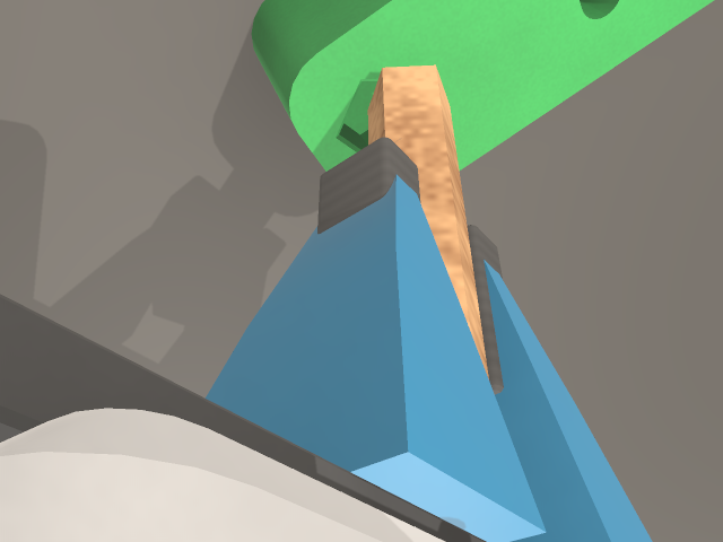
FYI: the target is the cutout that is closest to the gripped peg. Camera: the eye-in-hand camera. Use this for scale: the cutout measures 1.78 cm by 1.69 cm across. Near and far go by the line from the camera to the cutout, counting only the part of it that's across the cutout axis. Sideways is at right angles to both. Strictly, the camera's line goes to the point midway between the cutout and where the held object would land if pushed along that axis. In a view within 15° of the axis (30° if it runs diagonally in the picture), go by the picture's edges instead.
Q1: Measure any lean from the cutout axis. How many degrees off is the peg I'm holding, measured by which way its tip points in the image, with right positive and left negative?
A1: 21°
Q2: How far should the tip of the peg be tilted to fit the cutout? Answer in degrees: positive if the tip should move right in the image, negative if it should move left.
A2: -21°
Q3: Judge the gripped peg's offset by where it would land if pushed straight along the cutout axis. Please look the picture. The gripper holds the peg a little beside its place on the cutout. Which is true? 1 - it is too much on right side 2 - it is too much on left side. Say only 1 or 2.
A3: 1
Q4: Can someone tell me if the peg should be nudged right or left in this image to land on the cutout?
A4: It should be nudged left.
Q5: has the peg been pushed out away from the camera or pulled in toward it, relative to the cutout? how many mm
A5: pulled in toward the camera, 3 mm
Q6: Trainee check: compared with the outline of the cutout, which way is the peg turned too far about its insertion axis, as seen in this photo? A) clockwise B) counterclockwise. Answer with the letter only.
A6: B
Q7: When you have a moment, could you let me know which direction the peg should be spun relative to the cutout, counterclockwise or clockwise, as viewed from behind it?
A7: Clockwise
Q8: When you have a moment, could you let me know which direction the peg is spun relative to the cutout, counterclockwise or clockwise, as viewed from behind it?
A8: Counterclockwise
